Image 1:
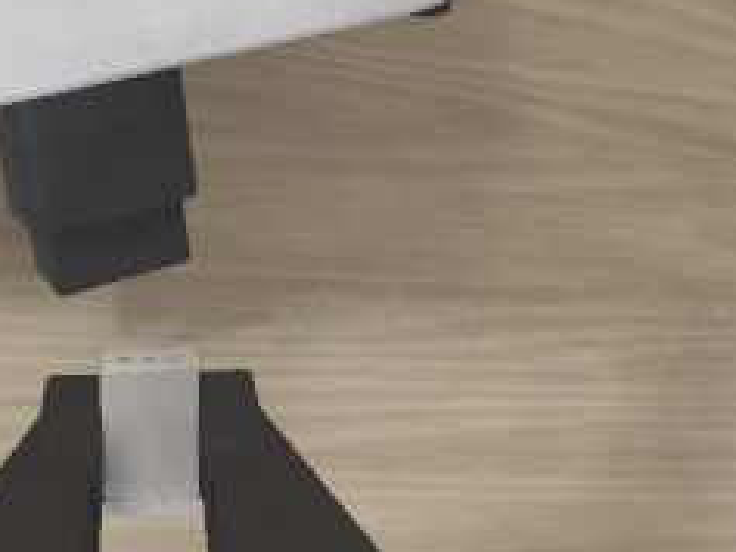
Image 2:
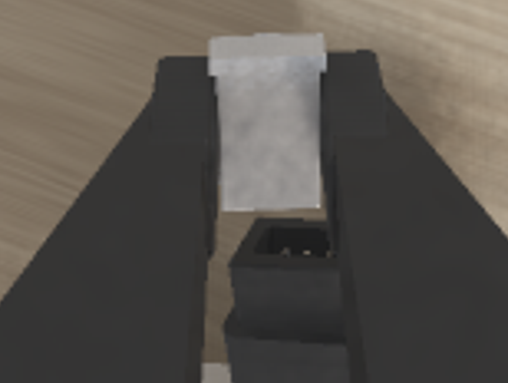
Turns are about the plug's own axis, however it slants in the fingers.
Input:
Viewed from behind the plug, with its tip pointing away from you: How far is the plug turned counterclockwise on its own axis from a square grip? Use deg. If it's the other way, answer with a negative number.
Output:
0
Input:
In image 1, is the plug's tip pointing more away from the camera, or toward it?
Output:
toward
